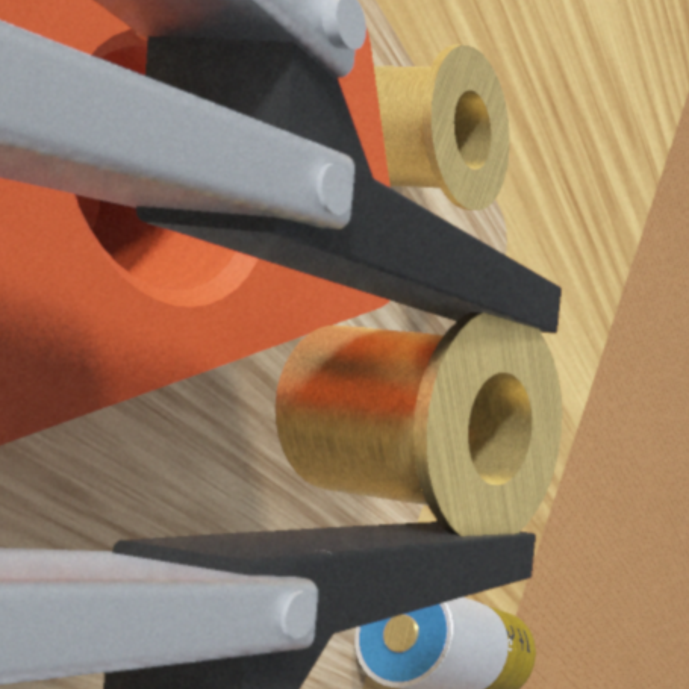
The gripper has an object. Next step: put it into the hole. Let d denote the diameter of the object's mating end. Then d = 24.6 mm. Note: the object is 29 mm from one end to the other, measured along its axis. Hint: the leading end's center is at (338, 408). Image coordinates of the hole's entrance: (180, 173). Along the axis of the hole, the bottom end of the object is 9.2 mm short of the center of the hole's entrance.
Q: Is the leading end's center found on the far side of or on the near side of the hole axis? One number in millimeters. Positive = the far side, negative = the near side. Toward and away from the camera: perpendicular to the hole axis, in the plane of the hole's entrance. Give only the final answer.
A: 19
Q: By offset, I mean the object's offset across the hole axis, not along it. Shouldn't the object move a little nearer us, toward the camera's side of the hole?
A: Yes
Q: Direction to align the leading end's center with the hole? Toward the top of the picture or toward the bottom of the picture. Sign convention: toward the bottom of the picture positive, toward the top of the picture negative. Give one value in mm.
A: -30
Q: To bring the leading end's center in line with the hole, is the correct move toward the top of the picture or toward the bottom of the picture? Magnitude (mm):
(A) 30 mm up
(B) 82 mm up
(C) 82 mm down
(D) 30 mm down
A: A
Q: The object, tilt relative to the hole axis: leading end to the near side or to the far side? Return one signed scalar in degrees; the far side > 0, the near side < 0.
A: 6
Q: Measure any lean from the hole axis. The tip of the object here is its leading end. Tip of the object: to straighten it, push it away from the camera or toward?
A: Toward
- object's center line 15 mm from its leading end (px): (421, 419)
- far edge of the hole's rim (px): (261, 191)
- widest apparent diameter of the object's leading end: 164 px
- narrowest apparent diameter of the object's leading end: 117 px
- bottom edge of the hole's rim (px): (184, 290)
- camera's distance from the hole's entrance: 16.0 cm
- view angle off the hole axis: 47°
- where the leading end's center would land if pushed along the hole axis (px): (285, 403)
